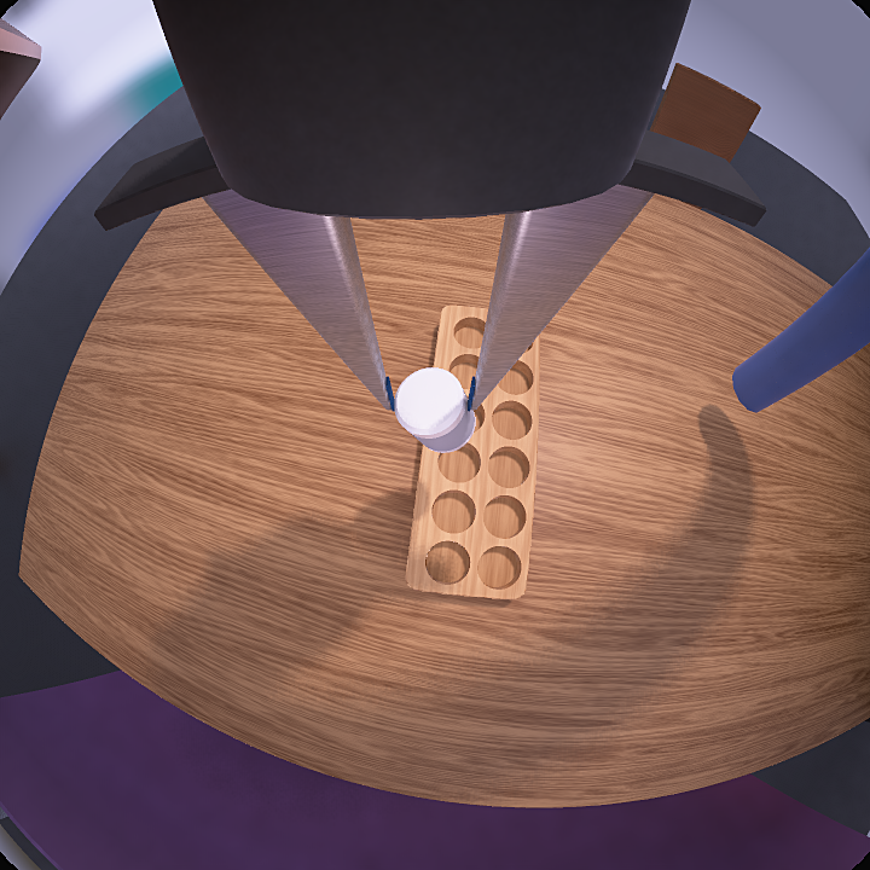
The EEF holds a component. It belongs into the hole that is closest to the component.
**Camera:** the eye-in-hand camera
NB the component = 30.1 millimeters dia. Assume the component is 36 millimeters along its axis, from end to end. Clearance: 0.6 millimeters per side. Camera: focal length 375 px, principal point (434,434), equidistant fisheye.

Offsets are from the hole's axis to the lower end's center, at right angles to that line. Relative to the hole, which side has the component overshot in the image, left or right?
Left

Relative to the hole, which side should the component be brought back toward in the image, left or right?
Right

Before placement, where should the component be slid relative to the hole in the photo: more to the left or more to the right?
It should be slid more to the right.

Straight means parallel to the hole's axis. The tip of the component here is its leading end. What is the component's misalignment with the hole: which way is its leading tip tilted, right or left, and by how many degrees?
Right, 14 degrees

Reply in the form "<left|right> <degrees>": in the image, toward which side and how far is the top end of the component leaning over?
left 14

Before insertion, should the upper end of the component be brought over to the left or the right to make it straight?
right
